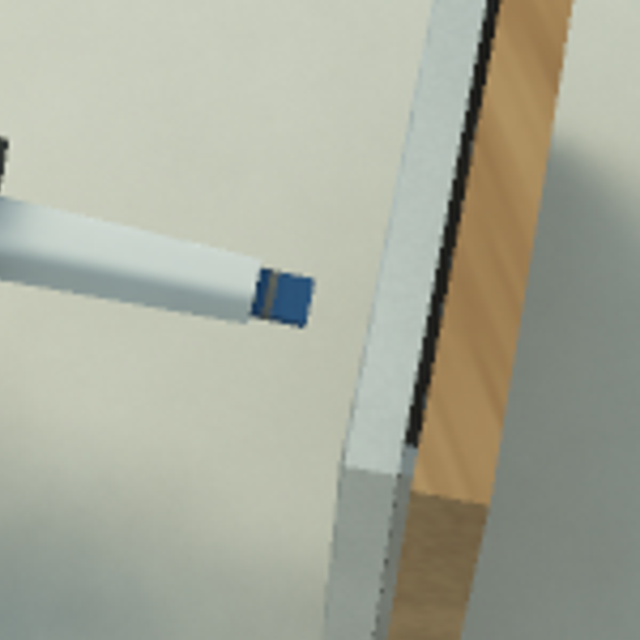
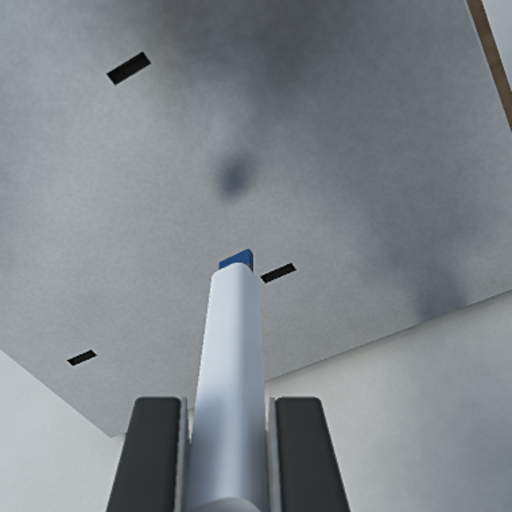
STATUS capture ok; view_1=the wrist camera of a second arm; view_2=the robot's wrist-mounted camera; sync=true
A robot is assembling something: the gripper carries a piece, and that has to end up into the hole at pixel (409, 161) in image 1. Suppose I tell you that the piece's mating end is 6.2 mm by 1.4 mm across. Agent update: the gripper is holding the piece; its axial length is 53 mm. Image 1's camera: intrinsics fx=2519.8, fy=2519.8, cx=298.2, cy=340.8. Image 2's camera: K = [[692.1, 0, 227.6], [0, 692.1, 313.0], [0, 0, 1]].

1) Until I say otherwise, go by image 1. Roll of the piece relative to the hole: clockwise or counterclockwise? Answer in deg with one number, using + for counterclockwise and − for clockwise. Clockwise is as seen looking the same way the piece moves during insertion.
1

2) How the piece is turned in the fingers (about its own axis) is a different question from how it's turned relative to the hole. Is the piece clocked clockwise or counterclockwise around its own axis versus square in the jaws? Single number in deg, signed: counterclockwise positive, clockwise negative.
32

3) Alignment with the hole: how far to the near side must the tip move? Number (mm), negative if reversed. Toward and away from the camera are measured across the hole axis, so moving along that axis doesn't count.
30

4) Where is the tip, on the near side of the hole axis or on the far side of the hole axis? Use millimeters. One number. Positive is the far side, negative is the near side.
30

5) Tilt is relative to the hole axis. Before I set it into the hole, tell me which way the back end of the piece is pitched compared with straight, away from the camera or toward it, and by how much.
Toward the camera by 4°

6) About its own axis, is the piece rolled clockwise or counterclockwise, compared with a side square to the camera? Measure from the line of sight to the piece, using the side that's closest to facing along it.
counterclockwise
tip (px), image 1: [310, 303]
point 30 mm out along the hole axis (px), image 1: [132, 113]
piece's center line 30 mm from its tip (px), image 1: [61, 251]
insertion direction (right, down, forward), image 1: [0.98, 0.18, -0.06]
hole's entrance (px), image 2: [128, 68]
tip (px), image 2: [236, 257]
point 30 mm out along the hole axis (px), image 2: [104, 180]
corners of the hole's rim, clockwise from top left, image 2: [106, 73], [142, 51], [151, 63], [115, 85]
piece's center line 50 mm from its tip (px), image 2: [227, 503]
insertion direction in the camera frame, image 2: [0.00, -0.71, 0.70]
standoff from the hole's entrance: 10 mm
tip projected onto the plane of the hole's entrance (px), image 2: [235, 223]
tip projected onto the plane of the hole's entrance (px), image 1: [389, 317]

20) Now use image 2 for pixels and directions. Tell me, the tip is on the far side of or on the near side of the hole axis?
far side

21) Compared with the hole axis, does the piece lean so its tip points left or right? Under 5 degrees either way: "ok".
ok
